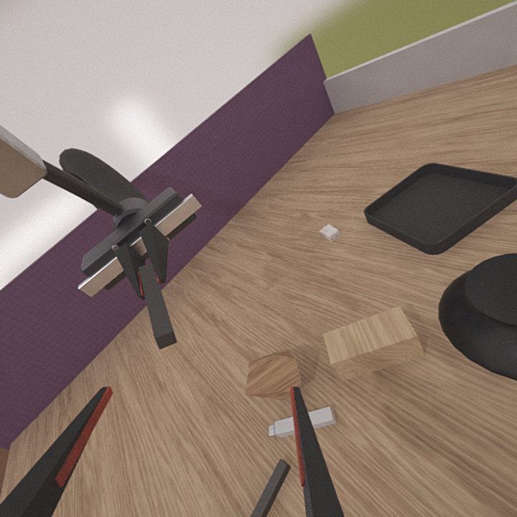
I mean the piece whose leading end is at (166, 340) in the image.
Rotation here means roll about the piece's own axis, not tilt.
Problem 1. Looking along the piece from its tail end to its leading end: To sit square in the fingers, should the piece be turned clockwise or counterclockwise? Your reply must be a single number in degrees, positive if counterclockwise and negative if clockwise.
-26
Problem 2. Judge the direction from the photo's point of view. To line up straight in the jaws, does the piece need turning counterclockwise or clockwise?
Counterclockwise
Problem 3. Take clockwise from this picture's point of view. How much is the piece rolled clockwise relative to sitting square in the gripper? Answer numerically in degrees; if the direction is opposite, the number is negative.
26
